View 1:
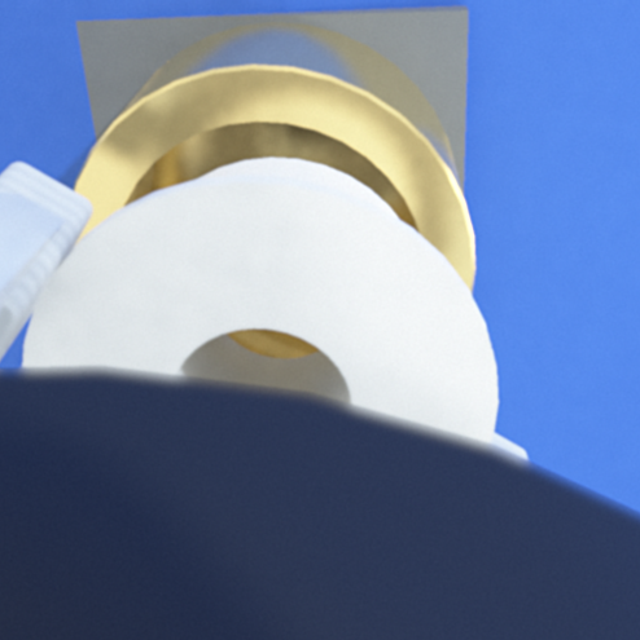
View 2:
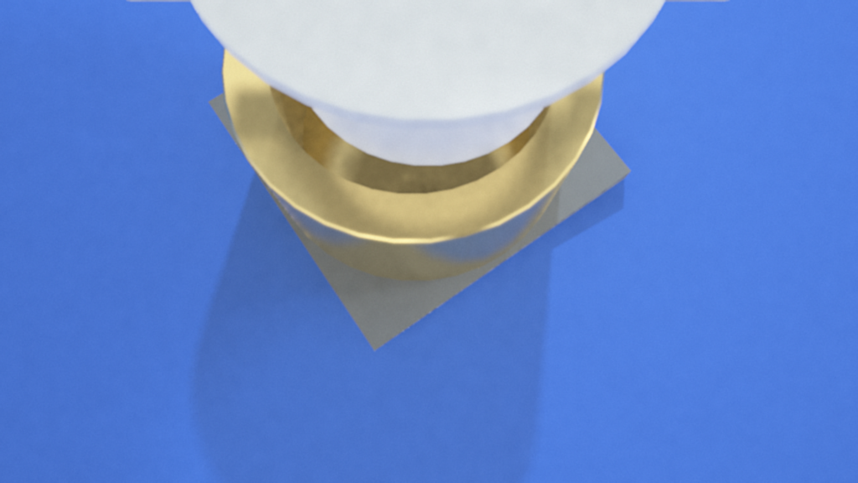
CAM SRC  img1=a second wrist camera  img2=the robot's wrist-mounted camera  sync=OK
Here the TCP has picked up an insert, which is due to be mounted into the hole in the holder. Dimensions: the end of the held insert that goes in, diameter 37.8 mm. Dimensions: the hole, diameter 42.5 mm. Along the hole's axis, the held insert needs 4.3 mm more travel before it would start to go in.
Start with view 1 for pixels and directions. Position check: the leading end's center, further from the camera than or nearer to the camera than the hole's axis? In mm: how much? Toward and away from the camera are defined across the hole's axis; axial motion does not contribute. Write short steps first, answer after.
View 1: leading end at (281, 295), hole at (270, 274)
View 2: leading end at (427, 38), hole at (413, 56)
Let g be the gap along the axis, d the offset away from view 1's camera, and s the offset to the right in view 1
s ≈ 2.1 mm
In view 1 it looks 2.3 mm out along the axis: 0.43 g + 0.9 d - 0.02 s = 2.3
In view 2 it looks 2.3 mm out along the axis: 0.52 g - 0.81 d + 0.27 s = 2.3
Solving: g = 4.2 mm, d = 0.6 mm
Answer: 0.6 mm further
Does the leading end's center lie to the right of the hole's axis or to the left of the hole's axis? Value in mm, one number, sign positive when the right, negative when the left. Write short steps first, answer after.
Leading end at (281, 295), hole at (270, 274)
Gap along the axis ≈ 4.3 mm
Pushed straight in, it lands at (284, 281)
Its miss has a component of 15.1 px to the right
Scale that way ≈ 7.33 px/mm
Offset = 15.1 / 7.33 = 2.1 mm
Answer: 2.1
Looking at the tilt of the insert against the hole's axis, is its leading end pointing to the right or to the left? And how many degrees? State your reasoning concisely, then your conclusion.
Leading end at (281, 295)
20 mm back along its center line: (268, 371)
If it were straight, that would be at (268, 371)
The difference has a component of 0.3 px to the left
At about 8.71 px/mm, that's 0.3 / 8.71 = 0.0 mm
Its tail end leans asin(0.0 / 20) = 0° that way
Answer: 0 degrees
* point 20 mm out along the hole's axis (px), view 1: (255, 345)
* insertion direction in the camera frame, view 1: [0.00, -0.50, 0.87]
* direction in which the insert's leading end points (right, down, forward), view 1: [0.00, -0.50, 0.87]
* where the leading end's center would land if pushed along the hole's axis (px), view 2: (427, 55)
